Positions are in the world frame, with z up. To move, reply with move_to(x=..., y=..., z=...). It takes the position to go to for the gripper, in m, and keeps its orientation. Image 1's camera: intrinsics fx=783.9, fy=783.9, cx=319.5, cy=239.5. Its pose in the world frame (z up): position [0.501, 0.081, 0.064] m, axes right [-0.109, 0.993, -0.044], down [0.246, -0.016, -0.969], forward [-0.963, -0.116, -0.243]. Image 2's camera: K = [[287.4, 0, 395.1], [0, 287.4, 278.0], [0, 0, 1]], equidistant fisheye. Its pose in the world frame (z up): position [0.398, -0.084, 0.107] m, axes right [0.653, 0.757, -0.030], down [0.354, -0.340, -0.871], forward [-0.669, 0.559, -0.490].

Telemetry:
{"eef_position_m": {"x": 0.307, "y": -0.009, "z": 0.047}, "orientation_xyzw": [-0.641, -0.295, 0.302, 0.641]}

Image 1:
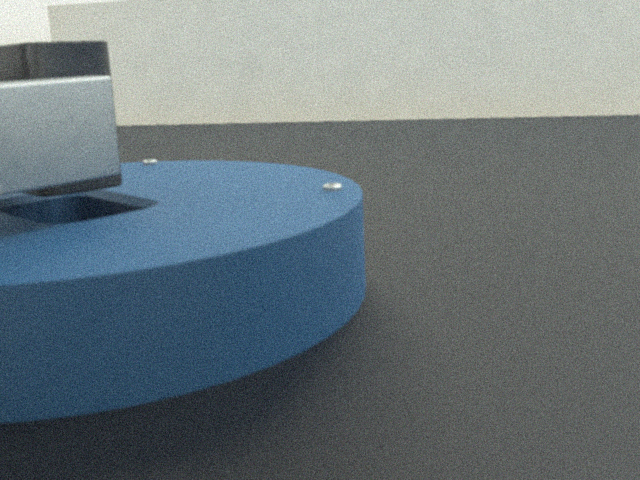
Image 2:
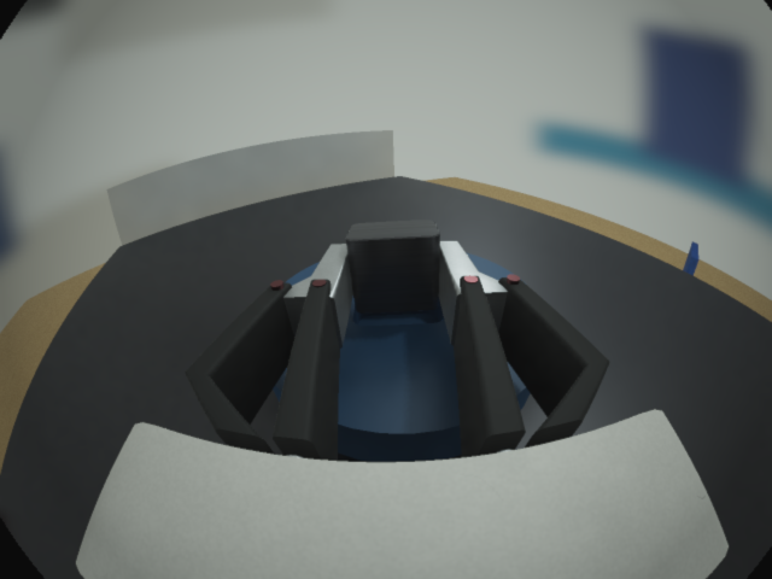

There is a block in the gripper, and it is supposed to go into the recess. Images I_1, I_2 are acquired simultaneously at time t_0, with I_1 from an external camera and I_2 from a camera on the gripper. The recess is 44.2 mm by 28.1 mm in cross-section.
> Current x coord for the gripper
0.307
